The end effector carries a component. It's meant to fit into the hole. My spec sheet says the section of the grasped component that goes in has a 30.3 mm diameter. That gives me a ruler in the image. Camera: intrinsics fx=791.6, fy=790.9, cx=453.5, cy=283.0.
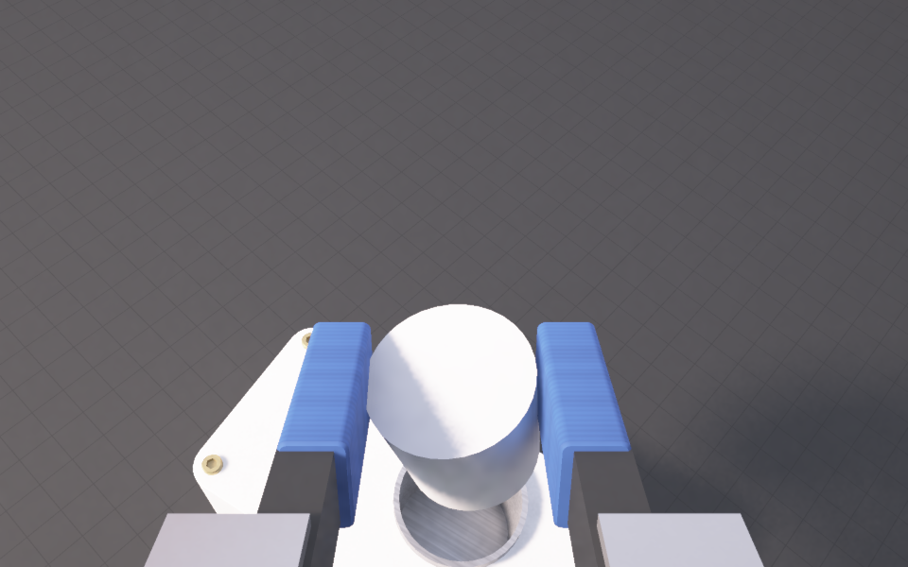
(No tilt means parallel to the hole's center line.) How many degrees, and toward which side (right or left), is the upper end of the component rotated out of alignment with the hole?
14° to the left
